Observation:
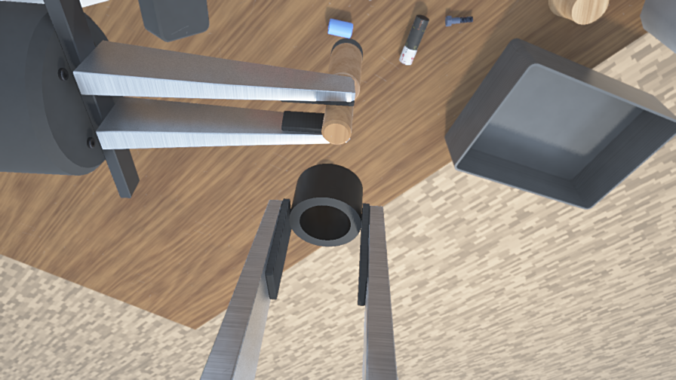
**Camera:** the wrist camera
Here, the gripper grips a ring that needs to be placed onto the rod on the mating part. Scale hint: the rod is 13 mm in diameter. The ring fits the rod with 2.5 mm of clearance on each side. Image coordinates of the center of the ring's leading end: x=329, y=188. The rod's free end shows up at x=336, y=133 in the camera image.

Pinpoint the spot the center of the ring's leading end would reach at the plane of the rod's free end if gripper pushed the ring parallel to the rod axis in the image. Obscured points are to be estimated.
x=336, y=138
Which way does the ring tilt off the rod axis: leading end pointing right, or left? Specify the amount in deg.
0.0°
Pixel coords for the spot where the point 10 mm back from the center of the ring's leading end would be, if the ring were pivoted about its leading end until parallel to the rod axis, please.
x=327, y=207
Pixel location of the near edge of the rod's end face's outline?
x=337, y=123
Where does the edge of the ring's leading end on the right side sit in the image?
x=362, y=193
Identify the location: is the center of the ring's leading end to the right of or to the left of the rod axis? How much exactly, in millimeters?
0.4 mm right
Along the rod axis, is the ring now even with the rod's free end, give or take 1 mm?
No
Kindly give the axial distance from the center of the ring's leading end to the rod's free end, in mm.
32.5
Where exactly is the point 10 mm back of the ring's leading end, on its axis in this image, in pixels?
x=327, y=207
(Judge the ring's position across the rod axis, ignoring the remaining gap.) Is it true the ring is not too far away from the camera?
No
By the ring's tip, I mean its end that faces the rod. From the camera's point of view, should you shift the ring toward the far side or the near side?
The near side
